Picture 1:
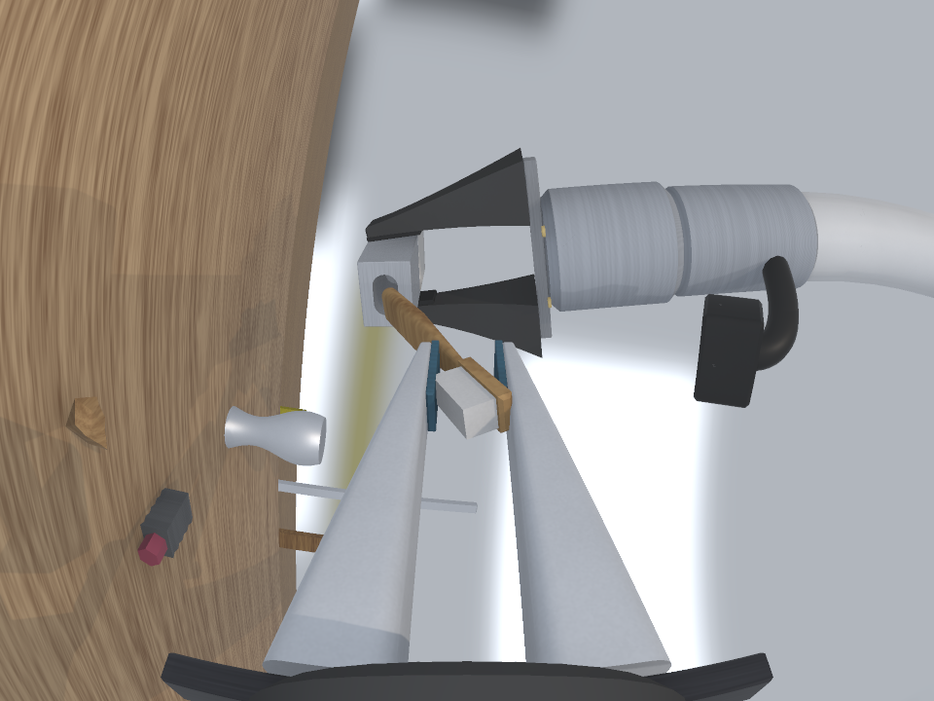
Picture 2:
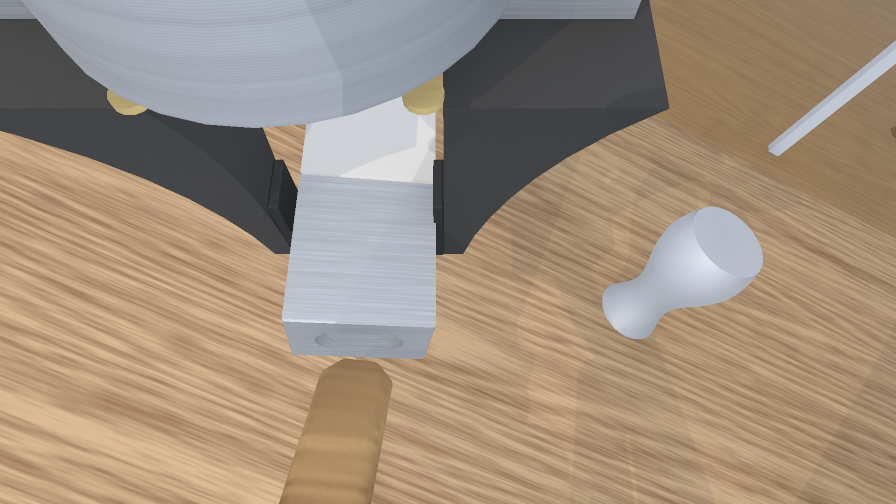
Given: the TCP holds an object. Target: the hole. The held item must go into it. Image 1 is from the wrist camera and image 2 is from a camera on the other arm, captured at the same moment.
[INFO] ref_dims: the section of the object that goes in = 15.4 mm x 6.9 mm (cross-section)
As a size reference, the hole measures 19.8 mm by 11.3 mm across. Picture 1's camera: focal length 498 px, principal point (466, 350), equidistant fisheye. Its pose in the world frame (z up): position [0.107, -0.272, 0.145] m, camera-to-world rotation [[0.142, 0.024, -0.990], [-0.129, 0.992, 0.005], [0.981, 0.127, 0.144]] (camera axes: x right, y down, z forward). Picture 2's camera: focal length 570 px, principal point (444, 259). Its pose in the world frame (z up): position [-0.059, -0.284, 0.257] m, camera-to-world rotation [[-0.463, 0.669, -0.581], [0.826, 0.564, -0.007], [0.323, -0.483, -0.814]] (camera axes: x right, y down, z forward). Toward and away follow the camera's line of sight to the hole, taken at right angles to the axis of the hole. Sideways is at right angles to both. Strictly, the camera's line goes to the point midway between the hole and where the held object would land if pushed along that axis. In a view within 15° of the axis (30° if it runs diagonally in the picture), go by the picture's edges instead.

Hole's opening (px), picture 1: (385, 295)
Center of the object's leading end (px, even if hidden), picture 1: (388, 302)
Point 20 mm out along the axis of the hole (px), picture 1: (378, 316)
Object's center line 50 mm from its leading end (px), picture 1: (430, 341)
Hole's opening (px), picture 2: (359, 342)
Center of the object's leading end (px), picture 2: (359, 366)
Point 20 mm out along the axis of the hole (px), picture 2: (353, 434)
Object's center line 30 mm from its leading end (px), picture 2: (327, 496)
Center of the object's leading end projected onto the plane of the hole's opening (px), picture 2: (361, 339)
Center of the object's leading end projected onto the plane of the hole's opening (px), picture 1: (390, 296)
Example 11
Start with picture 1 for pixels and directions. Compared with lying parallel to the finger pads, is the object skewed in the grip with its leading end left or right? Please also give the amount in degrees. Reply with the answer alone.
Left, 25 degrees
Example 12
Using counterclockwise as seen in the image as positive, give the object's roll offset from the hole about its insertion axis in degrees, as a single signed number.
5
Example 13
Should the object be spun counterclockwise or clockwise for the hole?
Clockwise
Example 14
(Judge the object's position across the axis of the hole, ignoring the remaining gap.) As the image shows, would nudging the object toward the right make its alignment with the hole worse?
Yes
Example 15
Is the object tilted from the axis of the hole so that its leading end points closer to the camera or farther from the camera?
Farther
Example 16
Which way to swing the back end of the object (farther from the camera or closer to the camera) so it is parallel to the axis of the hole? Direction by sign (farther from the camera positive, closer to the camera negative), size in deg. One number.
+17
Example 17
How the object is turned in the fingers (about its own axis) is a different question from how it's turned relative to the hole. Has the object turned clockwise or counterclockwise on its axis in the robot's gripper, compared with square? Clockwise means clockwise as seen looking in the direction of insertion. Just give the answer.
Counterclockwise
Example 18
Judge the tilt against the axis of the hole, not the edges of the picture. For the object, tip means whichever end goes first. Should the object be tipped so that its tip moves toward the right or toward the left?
Its tip should move toward the right.
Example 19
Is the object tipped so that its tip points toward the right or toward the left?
Its tip points toward the left.
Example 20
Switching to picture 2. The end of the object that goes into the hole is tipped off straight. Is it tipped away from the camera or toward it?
away
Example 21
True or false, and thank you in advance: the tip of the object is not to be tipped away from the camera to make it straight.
True
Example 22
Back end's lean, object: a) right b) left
b
